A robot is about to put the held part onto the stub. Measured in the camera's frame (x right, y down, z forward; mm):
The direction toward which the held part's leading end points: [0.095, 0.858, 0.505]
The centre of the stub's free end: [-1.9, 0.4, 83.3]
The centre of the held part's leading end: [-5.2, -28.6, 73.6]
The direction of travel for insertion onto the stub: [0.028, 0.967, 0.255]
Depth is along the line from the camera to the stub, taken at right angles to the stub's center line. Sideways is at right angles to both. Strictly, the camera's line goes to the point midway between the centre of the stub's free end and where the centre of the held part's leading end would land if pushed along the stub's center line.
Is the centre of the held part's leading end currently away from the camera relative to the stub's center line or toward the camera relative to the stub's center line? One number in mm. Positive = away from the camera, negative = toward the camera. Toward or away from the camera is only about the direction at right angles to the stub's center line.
-2

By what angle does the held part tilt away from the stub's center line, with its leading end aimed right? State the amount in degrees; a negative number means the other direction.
5

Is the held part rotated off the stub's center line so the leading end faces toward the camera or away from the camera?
away

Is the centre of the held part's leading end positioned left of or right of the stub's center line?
left
